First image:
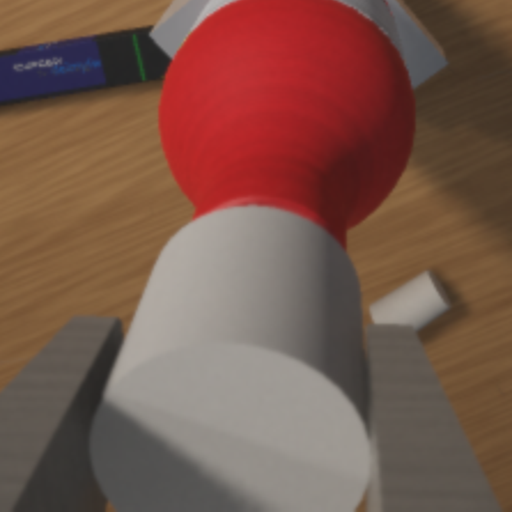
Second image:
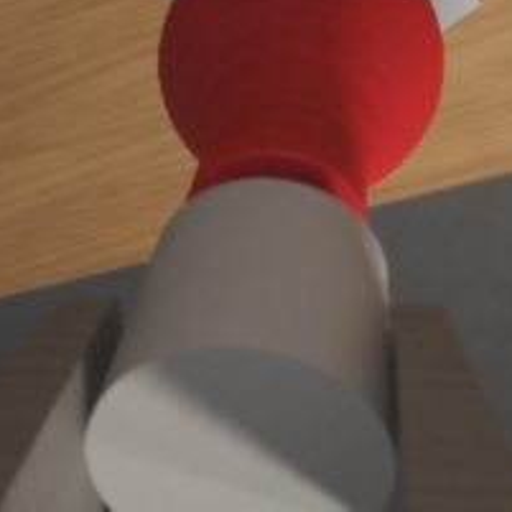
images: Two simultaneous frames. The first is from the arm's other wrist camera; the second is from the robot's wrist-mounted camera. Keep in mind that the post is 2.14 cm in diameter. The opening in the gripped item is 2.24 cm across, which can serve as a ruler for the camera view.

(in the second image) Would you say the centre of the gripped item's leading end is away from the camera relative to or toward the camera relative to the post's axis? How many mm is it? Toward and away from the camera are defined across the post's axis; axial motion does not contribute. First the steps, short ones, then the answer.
The second image: leading end at (270, 274), post at (273, 232)
The first image: leading end at (256, 296), post at (263, 271)
Let g be the gap along the axis, d the offset away from the second image's camera, and s the offset to the right in the second image
s ≈ 0.4 mm
In the second image it looks 4.1 mm out along the axis: 0.66 g + 0.75 d = 4.1
In the first image it looks 2.8 mm out along the axis: 0.66 g - 0.75 d = 2.8
Solving: g = 5.2 mm, d = 0.9 mm
Final answer: Away, 0.9 mm
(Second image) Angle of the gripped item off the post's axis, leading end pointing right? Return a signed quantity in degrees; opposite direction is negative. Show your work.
Leading end at (270, 274)
10 mm back along its center line: (256, 359)
If it were straight, that would be at (256, 357)
The difference has a component of 0.1 px left
At about 10.71 px/mm, that's 0.1 / 10.71 = 0.0 mm
Its rear end leans asin(0.0 / 10) = 0° that way
Final answer: 0
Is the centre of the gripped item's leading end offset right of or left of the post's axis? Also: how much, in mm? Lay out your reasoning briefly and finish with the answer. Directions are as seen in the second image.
Leading end at (270, 274), post at (273, 232)
Gap along the axis ≈ 5.2 mm
Pushed straight on, it lands at (275, 239)
Its miss has a component of 3.3 px right
Scale that way ≈ 8.75 px/mm
Offset = 3.3 / 8.75 = 0.4 mm
Final answer: Right, 0.4 mm
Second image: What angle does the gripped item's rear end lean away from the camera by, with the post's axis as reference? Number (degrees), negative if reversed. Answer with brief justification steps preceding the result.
If it were straight, the gripped item would be seen about 44° from end-on
It's seen about 45° from end-on
Its rear end leans 45 - 44 = 1° away from the camera, so its leading end points toward the camera
Final answer: 1
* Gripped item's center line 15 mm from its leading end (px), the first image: (236, 413)
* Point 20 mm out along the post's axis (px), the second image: (245, 399)
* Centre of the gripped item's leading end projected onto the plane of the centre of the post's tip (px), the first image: (261, 265)
